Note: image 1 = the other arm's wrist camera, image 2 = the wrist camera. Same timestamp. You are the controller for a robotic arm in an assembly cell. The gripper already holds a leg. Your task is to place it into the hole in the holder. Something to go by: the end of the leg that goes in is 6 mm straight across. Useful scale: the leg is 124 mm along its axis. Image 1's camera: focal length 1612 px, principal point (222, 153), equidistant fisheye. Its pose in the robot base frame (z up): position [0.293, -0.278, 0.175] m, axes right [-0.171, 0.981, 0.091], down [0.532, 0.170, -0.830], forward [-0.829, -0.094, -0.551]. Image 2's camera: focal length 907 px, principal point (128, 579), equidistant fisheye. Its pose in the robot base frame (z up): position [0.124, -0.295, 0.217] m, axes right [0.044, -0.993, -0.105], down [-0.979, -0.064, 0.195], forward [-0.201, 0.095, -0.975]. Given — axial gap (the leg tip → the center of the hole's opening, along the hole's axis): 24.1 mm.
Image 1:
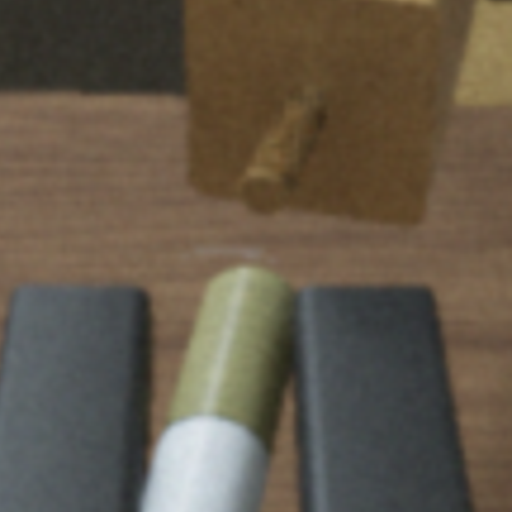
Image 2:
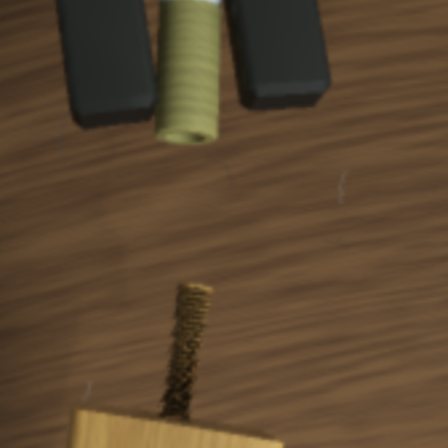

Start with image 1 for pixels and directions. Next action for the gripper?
Tilt the leg's rear end 6 degrees left, pivoting on its leading end. Move the leg 2.1 mm right and 2.5 mm toward the camera. Then guide it straight in.
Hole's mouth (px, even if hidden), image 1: (253, 307)
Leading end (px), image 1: (263, 194)
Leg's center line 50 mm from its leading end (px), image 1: (354, 9)
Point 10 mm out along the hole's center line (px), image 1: (268, 251)
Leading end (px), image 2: (195, 285)
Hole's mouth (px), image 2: (185, 137)
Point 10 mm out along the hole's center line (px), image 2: (183, 197)
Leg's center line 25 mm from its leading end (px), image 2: (170, 438)
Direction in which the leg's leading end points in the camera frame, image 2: [0.15, -0.96, -0.23]
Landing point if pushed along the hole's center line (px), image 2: (200, 141)
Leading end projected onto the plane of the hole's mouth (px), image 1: (228, 320)

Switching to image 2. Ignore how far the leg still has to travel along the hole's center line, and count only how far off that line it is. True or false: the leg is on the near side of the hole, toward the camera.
False

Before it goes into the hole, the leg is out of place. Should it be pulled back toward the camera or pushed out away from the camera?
Pulled back
